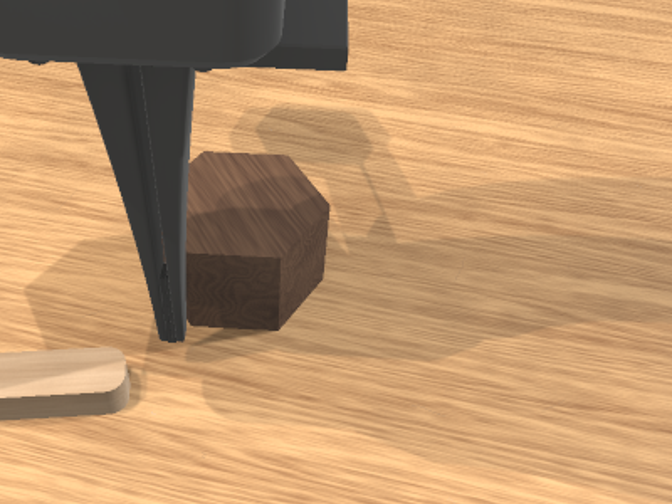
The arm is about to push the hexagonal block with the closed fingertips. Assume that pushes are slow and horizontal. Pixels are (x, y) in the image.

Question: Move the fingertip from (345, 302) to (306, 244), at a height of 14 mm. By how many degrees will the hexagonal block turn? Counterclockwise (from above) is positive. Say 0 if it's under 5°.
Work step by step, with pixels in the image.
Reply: In the image, it goes mostly up.
The center of mass is at (240, 239). Projected to the push's height, it's at (240, 246).
The push's line passes right of the center of mass.
Pushing up, right of the center of mass, turns it counterclockwise.
Answer: 21
